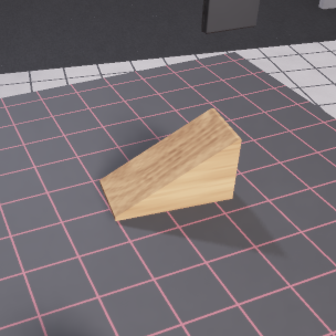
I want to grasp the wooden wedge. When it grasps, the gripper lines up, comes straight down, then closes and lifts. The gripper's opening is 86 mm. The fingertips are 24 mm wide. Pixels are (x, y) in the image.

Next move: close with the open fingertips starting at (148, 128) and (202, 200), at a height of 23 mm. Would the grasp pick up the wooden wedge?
Yes.
